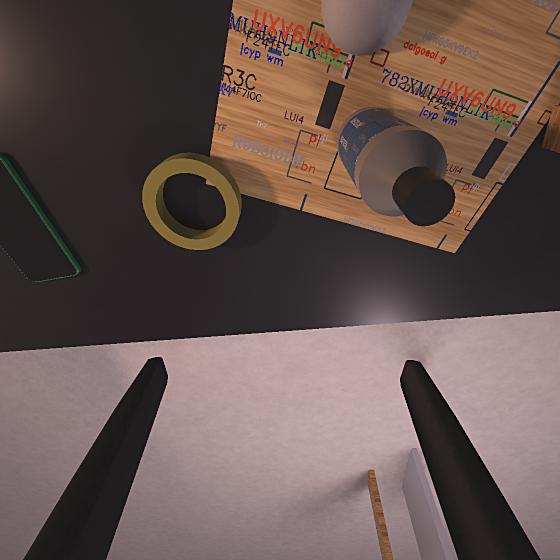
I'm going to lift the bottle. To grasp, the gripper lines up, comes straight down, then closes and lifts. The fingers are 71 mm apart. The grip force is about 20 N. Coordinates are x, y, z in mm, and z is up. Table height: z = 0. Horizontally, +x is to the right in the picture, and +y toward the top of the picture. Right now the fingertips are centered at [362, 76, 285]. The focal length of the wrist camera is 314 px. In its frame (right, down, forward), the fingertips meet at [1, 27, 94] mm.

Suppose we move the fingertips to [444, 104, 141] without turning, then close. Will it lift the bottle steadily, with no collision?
No
